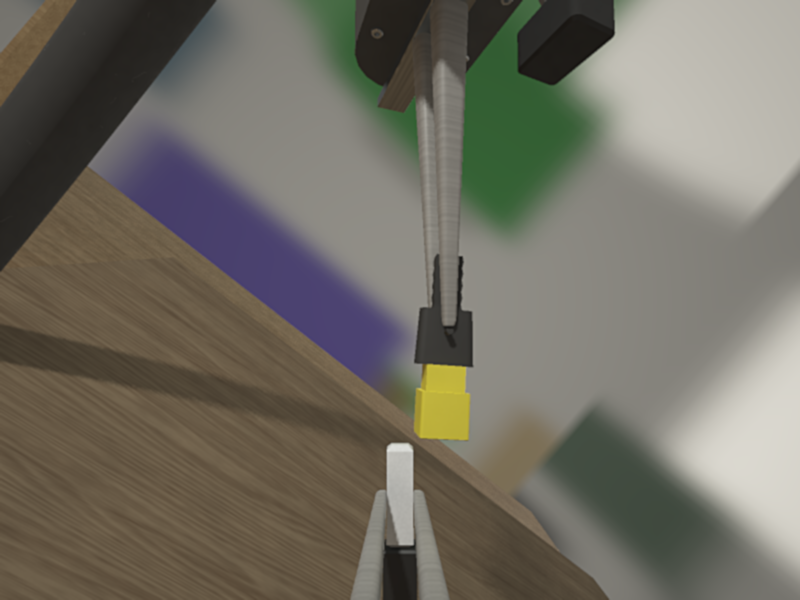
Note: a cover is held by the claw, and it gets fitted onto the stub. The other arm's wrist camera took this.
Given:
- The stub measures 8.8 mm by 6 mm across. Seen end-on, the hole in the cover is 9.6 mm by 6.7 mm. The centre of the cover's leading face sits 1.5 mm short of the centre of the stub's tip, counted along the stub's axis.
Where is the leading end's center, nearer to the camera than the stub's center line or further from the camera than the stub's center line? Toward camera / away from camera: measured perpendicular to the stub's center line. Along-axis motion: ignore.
further

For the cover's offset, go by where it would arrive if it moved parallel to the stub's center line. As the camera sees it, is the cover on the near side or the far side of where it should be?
the far side

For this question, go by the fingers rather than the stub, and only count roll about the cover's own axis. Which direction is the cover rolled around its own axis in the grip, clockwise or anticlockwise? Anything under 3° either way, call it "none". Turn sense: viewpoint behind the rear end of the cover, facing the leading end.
clockwise

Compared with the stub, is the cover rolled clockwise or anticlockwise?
anticlockwise

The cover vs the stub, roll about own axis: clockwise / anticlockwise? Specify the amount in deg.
6.6° anticlockwise

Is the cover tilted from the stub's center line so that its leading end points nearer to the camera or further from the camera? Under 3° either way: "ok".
nearer

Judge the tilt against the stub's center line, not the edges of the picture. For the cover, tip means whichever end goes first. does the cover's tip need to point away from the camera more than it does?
yes

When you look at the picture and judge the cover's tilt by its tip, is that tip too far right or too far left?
The tip is too far left.

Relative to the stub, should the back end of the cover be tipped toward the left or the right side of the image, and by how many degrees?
Toward the left side, 3.6 degrees

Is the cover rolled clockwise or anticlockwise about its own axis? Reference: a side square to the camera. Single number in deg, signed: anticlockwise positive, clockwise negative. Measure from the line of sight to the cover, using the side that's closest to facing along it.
13.2
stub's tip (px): (399, 444)
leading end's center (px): (440, 435)
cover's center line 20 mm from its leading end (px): (442, 379)
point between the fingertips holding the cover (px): (442, 325)
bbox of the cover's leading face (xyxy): [413, 430, 469, 441]
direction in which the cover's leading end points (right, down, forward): [-0.07, 0.98, -0.17]
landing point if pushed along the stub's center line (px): (440, 440)
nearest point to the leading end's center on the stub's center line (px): (399, 440)
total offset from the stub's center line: 16 mm
